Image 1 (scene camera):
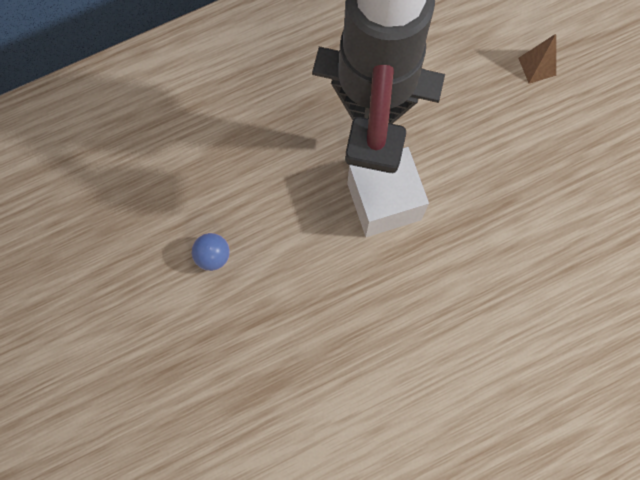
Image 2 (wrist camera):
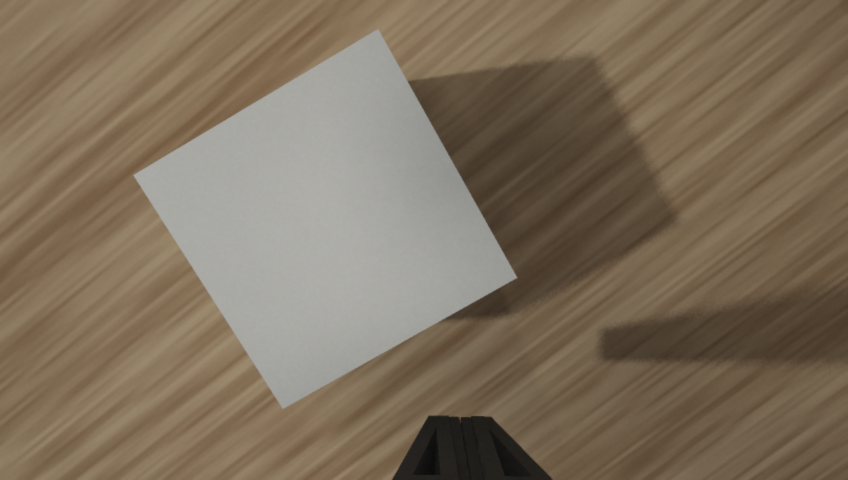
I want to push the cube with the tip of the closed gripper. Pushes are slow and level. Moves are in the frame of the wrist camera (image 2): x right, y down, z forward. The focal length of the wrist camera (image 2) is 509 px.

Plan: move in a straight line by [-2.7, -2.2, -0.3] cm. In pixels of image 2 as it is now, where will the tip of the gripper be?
[331, 337]

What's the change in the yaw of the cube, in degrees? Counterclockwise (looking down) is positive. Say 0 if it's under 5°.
-18
